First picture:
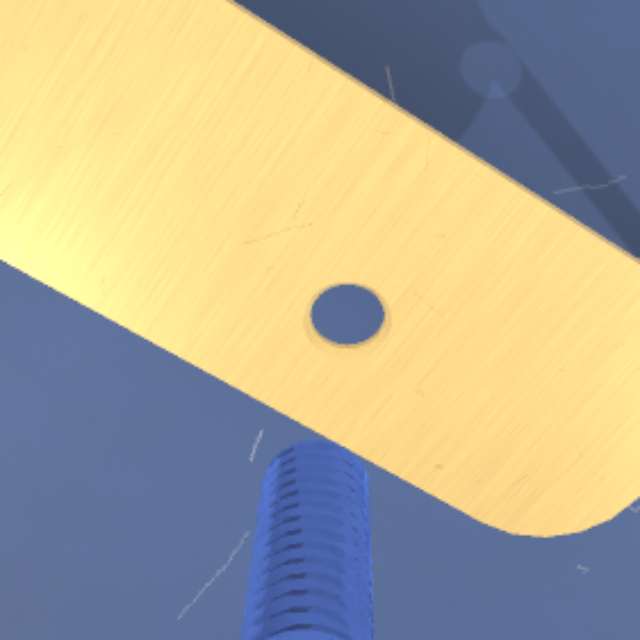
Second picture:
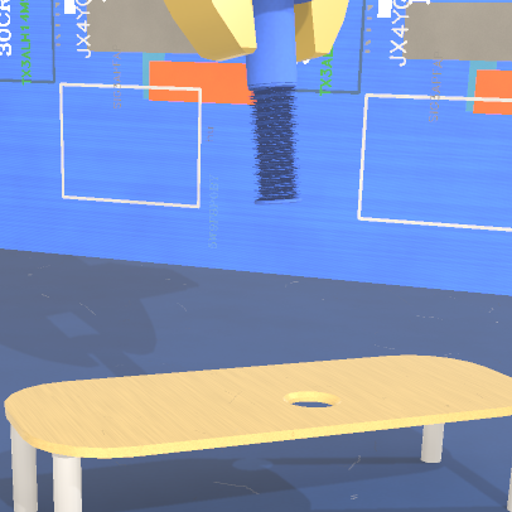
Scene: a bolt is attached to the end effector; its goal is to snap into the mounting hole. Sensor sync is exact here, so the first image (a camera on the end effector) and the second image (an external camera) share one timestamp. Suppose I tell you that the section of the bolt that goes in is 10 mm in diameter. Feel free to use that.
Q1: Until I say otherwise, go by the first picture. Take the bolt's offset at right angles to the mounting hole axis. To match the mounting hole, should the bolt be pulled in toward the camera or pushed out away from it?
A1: Pushed out
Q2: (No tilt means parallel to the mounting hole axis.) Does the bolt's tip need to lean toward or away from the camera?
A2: It needs to lean toward the camera.
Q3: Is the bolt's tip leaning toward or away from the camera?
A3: It's leaning away from the camera.
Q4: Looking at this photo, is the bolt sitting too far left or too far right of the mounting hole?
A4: It's sitting too far left.
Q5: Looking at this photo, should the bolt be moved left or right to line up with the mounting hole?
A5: It should be moved right.
